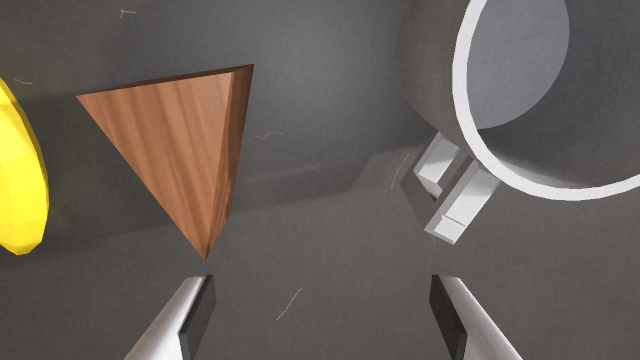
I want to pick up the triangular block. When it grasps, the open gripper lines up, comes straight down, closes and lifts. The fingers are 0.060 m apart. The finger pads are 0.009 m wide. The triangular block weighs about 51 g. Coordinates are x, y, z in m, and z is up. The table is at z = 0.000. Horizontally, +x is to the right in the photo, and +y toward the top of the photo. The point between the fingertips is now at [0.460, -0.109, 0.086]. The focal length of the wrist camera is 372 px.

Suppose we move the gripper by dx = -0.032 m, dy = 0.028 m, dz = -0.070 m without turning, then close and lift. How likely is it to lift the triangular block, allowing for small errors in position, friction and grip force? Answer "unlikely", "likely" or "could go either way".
unlikely

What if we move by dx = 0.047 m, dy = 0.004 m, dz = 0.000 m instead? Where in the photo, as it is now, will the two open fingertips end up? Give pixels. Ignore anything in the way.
[383, 277] and [601, 277]

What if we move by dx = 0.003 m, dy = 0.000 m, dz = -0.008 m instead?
[232, 271] and [433, 271]

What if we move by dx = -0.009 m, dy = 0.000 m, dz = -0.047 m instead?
[225, 213] and [375, 212]

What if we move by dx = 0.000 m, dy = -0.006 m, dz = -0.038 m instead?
[243, 238] and [401, 238]

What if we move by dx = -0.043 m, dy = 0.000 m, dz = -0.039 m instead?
[128, 223] and [287, 223]

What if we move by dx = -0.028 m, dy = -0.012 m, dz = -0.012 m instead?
[141, 295] and [327, 295]
